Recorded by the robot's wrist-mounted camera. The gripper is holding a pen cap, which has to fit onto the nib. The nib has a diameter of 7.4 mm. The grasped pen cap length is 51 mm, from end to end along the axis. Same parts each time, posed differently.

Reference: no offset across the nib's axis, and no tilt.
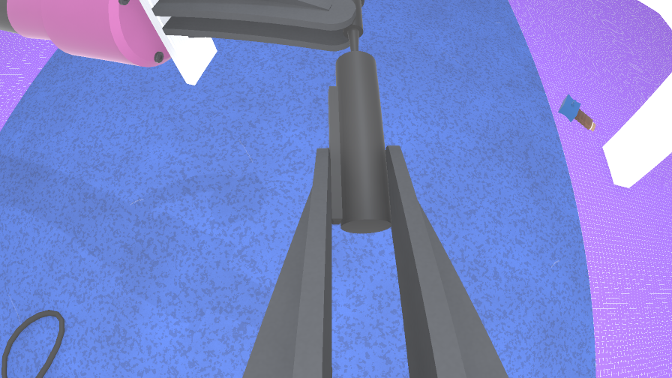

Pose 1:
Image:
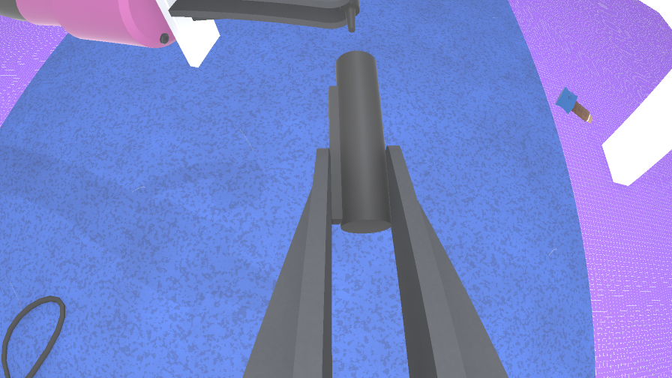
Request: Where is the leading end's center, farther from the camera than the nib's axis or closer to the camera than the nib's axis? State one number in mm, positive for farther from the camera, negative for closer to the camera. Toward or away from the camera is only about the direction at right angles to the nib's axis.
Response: -0.2
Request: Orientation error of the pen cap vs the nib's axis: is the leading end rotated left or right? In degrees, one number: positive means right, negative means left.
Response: 0
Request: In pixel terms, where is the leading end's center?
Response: (355,63)
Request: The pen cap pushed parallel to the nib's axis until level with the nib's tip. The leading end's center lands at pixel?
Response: (353,29)
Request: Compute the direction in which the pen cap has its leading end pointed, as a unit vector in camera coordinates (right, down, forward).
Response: [-0.02, -0.93, 0.37]

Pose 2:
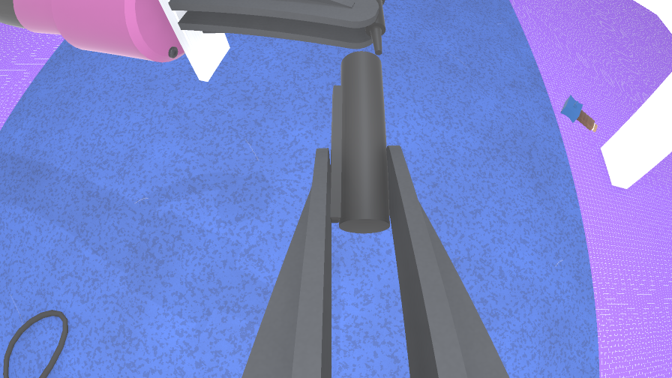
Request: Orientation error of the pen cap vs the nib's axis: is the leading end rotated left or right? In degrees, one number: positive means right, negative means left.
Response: +2
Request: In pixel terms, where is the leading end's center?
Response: (361,64)
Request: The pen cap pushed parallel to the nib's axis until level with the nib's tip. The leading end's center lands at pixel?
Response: (360,54)
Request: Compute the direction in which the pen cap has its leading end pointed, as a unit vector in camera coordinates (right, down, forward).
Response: [0.02, -0.92, 0.38]

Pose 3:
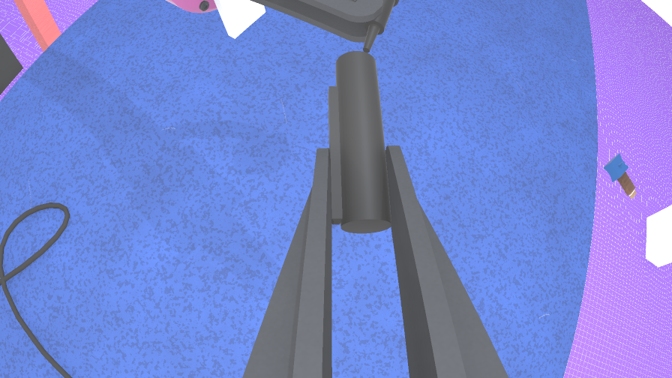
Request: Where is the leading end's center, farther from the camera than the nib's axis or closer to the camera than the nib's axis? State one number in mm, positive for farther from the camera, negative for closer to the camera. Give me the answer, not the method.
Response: +0.3
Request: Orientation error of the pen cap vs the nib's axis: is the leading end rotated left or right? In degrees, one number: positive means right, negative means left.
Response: -18
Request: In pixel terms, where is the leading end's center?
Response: (355,63)
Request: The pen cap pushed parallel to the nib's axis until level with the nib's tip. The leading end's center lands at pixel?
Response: (361,49)
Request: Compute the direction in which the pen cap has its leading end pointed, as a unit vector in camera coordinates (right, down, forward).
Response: [-0.03, -0.93, 0.38]

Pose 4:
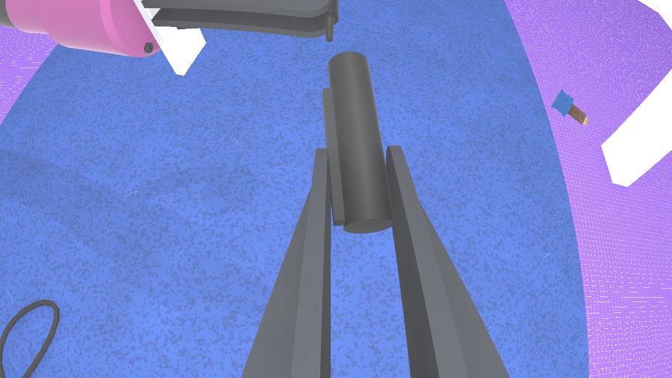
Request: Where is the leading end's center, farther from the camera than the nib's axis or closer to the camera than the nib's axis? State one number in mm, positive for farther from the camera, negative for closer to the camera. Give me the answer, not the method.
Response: -0.5
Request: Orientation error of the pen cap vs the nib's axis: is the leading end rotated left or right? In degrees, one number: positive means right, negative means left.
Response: -3
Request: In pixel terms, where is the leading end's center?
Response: (347,64)
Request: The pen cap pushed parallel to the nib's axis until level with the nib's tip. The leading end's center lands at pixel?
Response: (346,38)
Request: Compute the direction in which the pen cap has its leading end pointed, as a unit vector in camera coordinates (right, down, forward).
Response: [-0.09, -0.92, 0.38]

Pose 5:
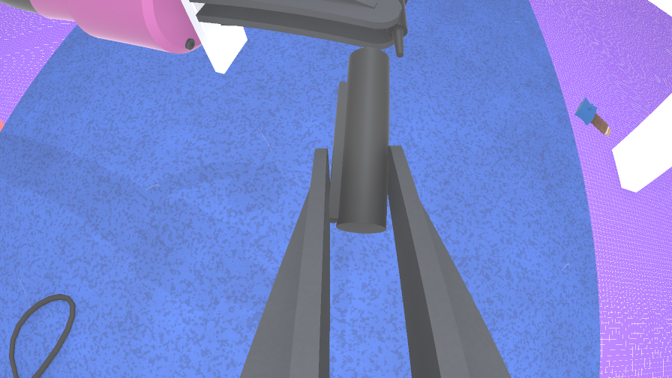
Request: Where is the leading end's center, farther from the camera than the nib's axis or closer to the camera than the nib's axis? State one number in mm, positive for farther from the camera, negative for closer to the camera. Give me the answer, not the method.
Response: -2.1
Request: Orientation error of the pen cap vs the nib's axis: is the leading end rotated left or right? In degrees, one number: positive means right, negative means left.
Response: +3
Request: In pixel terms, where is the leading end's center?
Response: (369,59)
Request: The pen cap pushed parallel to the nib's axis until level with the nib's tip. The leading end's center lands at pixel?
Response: (369,52)
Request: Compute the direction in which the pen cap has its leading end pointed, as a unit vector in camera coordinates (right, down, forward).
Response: [0.08, -0.95, 0.31]

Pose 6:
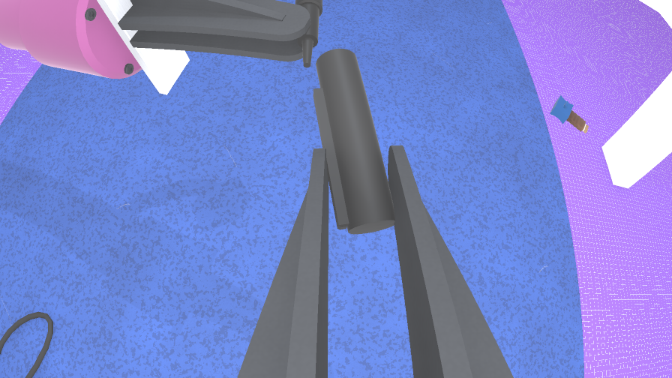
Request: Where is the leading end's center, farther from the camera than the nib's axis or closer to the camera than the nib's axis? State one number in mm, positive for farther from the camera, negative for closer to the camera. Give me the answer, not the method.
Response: -3.0
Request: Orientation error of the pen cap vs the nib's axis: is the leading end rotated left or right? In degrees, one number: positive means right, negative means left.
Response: -9
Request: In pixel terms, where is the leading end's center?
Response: (336,61)
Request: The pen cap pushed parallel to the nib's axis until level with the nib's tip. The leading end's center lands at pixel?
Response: (335,58)
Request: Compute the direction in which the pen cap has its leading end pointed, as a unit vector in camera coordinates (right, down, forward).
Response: [-0.18, -0.93, 0.31]

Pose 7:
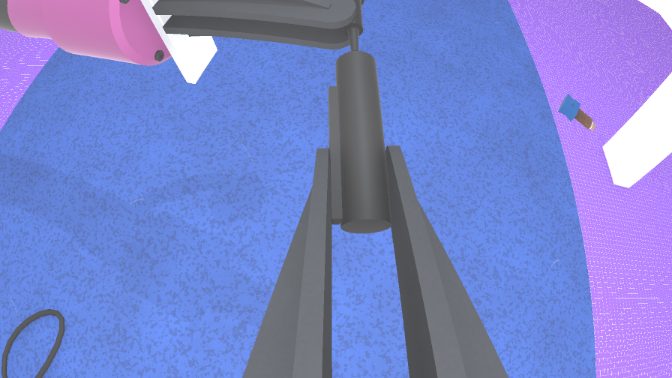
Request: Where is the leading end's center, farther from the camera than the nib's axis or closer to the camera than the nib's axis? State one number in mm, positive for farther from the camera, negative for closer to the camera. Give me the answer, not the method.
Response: +0.1
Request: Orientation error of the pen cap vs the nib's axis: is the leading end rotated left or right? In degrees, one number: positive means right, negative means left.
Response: 0
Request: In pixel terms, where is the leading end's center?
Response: (355,63)
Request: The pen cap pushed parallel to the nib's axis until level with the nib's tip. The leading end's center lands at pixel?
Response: (354,53)
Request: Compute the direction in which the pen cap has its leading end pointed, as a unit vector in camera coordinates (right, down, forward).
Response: [-0.03, -0.93, 0.38]
